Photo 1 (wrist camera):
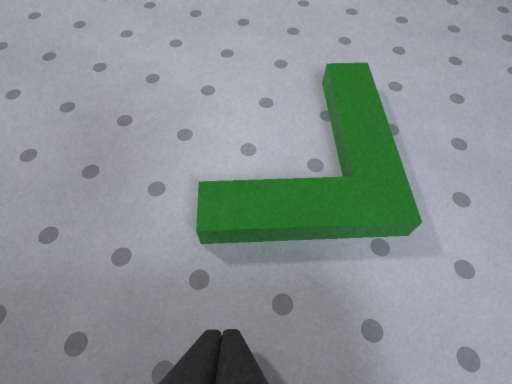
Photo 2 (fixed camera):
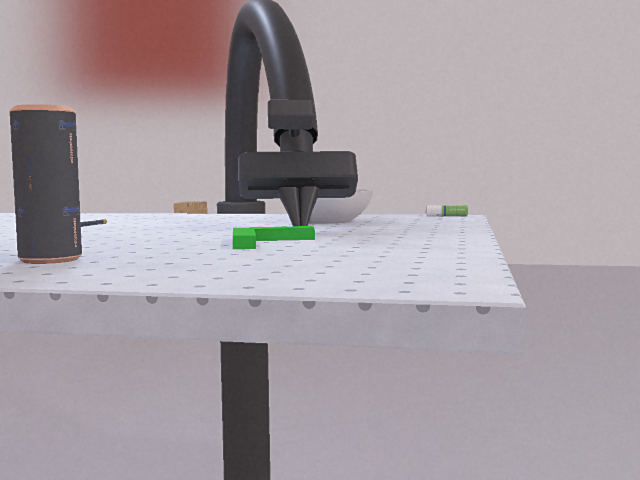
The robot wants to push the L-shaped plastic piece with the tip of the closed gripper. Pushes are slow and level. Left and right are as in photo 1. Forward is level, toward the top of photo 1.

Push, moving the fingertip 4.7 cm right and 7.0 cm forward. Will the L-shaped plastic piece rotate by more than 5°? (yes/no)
no
